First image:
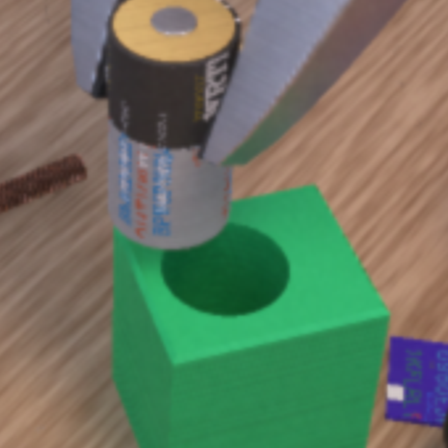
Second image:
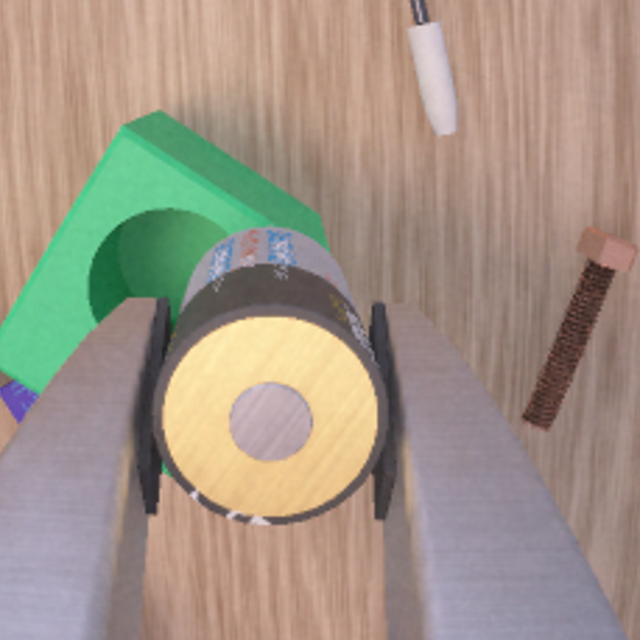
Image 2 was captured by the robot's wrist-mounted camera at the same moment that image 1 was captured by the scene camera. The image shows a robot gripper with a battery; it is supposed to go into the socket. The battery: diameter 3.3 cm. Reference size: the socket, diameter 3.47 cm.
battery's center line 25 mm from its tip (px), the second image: (268, 344)
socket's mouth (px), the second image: (169, 290)
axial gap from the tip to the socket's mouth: 0.86 cm
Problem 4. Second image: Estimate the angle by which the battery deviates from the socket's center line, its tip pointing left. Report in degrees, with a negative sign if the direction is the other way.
1
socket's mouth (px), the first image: (225, 267)
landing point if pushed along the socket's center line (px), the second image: (268, 297)
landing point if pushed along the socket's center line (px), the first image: (168, 229)
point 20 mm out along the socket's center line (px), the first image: (229, 213)
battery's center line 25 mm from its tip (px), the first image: (171, 136)
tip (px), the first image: (169, 207)
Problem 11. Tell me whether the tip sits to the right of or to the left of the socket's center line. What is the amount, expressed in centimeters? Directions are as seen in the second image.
2.06 cm right
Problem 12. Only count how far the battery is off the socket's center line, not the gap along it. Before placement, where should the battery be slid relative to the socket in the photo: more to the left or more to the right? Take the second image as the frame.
It should be slid more to the left.
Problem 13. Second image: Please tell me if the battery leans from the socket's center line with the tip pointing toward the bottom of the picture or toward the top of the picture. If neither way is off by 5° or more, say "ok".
ok
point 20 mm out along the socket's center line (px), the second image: (157, 316)
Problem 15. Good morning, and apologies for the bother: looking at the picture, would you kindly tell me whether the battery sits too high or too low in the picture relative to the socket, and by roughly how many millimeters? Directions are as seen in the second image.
Too low, by 1.4 mm
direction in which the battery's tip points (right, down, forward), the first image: [-0.02, 0.76, 0.65]
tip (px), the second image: (267, 308)
